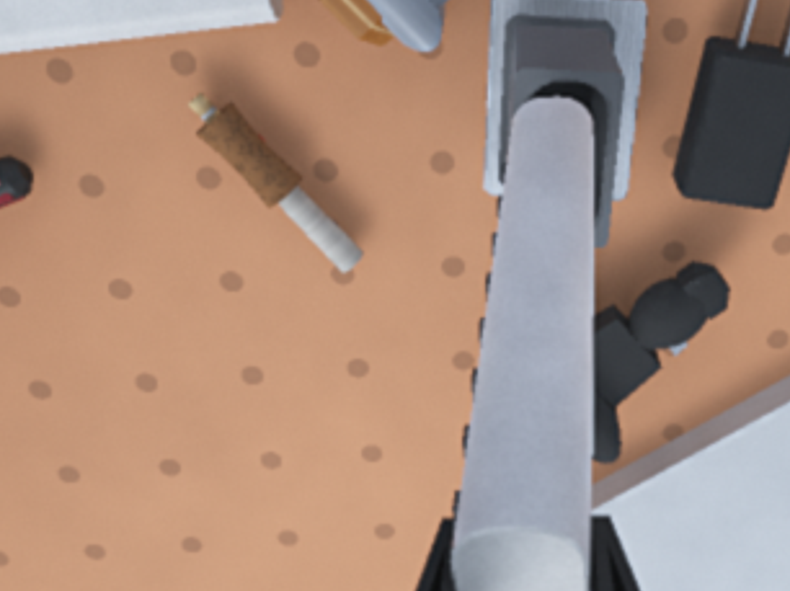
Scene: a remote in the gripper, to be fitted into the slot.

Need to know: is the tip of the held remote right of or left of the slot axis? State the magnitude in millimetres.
2.4 mm left

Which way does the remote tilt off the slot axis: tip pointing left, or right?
right

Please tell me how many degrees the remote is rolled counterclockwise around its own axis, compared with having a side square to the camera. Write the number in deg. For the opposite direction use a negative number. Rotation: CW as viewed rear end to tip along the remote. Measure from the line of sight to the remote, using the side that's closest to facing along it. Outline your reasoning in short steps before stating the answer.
Across its tip, its midline runs from (517, 171) to (591, 171)
Square to the camera, that would run from (517, 169) to (591, 174)
So it's rolled about 5° counterclockwise
Answer: 5

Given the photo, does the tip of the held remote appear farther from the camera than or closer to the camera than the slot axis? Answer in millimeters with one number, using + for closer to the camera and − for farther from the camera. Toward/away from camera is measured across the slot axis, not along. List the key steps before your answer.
Tip at (554, 171), slot at (564, 161)
Gap along the axis ≈ 15.1 mm
Pushed straight in, it lands at (550, 147)
Its miss has a component of 16.9 px closer to the camera
Scale that way ≈ 4.2 px/mm
Offset = 16.9 / 4.2 = 4.0 mm
Answer: 4.0

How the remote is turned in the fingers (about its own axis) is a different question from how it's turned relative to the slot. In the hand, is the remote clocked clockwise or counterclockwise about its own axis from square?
counterclockwise

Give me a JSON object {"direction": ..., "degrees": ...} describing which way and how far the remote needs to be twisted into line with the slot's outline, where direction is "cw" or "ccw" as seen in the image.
{"direction": "cw", "degrees": 6}

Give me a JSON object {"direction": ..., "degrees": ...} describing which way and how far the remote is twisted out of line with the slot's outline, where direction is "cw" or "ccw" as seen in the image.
{"direction": "ccw", "degrees": 6}

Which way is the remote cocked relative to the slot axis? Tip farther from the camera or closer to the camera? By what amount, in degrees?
9 degrees closer
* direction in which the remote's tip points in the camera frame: [0.04, -0.61, 0.79]
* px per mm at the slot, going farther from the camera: 4.2
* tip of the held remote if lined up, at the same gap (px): (568, 187)
